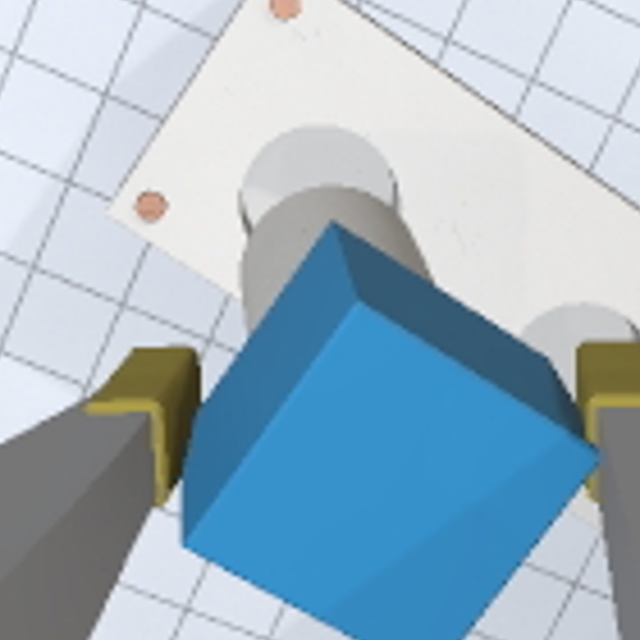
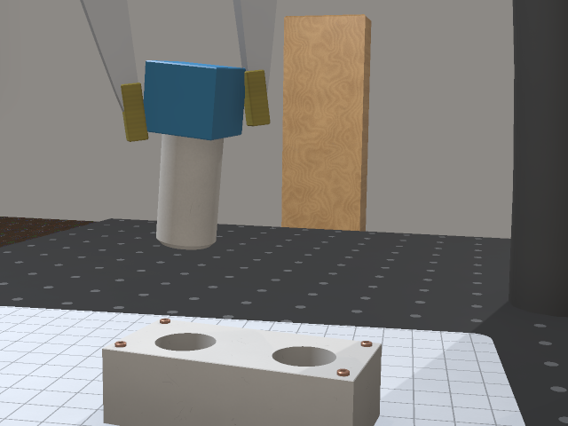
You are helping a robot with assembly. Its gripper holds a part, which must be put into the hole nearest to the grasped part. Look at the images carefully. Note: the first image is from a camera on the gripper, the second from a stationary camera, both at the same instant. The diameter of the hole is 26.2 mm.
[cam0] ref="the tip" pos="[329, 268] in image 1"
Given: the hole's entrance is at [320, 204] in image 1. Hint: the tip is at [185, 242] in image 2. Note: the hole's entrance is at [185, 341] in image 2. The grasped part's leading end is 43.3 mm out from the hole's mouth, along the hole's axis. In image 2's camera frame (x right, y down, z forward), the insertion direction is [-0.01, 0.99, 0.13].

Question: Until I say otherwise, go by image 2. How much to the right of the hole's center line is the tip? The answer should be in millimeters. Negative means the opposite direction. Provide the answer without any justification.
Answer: 0.3

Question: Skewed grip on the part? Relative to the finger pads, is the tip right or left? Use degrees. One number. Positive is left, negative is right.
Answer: 10

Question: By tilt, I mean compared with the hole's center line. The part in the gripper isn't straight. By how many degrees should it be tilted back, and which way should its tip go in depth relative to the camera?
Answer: 6°, tip toward the camera

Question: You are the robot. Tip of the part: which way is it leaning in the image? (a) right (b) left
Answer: b

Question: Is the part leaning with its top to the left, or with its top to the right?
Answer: Top to the right

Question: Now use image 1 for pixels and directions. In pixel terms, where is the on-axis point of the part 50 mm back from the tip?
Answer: [369, 407]

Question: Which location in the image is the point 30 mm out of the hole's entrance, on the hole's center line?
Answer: [325, 239]

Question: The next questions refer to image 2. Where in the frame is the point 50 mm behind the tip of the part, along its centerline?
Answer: [193, 124]

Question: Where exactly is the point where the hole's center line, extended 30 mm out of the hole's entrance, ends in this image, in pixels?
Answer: [185, 273]

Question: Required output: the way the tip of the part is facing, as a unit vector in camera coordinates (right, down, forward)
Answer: [-0.09, 0.97, 0.21]

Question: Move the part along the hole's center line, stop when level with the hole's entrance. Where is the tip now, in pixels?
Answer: [186, 342]

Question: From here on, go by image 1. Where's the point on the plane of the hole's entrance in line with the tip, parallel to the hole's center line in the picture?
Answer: [320, 213]
